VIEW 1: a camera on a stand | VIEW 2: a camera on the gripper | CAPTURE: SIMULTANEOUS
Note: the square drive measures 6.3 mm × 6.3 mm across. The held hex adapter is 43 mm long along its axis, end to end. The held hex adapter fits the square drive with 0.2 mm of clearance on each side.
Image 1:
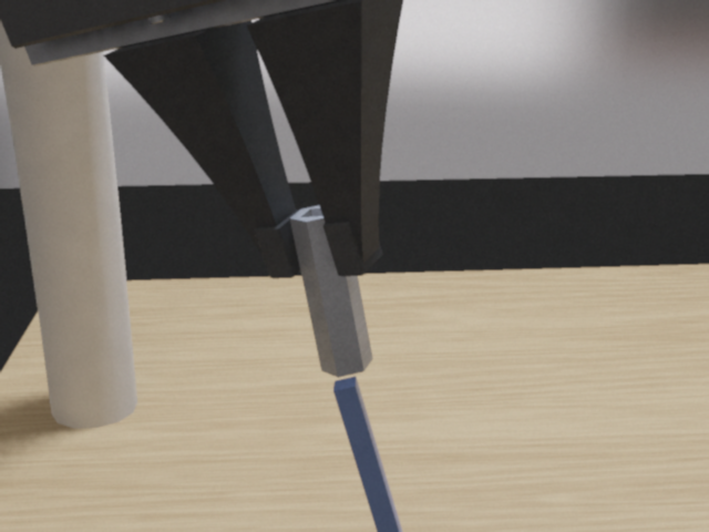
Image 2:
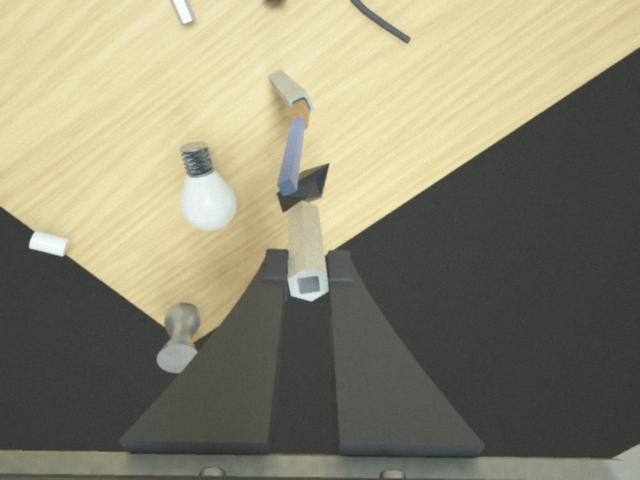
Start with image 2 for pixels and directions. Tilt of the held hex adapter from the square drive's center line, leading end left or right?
Left
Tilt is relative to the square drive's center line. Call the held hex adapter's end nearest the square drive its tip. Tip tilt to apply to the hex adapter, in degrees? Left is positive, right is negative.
-4°
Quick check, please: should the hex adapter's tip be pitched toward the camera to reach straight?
Yes
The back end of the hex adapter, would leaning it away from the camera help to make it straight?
Yes
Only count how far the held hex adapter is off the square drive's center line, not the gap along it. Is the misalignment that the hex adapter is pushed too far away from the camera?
Yes
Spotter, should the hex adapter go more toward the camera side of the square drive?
Yes
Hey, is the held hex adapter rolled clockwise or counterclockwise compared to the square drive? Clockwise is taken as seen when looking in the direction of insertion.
Clockwise
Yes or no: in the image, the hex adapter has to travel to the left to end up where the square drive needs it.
Yes
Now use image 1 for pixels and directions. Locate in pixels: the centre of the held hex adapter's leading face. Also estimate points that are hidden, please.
[347, 365]
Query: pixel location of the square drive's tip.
[344, 383]
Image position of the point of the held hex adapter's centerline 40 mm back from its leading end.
[319, 222]
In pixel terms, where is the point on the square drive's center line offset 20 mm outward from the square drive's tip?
[325, 319]
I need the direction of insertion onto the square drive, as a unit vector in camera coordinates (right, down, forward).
[0.26, 0.91, 0.32]
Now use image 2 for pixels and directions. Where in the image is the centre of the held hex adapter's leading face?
[304, 215]
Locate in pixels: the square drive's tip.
[286, 187]
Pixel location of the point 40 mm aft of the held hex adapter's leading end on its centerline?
[308, 279]
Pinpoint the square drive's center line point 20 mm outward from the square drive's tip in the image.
[282, 214]
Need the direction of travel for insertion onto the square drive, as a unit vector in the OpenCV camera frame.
[0.03, -0.60, 0.80]
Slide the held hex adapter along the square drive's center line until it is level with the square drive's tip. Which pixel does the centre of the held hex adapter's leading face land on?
[305, 202]
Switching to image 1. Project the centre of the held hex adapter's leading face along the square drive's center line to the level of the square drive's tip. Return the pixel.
[356, 397]
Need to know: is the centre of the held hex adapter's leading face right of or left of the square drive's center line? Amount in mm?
Right, 2 mm
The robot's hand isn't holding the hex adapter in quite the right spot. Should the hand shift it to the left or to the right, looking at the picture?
It should shift it to the left.
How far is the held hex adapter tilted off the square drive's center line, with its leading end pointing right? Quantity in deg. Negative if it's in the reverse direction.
-5
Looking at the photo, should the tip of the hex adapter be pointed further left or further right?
It should be pointed further right.
